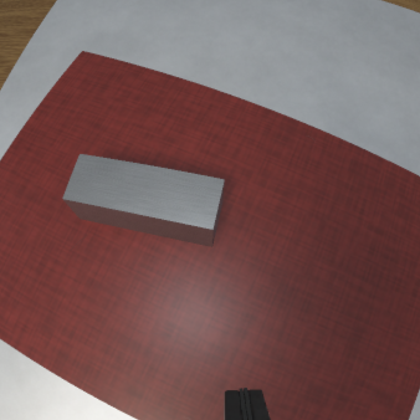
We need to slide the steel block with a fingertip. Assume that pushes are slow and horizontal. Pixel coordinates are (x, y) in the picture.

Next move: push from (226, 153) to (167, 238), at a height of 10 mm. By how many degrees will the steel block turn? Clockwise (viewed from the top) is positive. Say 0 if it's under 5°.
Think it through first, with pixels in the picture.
In the picture, it goes mostly down.
The center of mass is at (145, 200). Projected to the push's height, it's at (147, 206).
The push's line passes right of the center of mass.
Pushing down, right of the center of mass, turns it clockwise.
Answer: 55
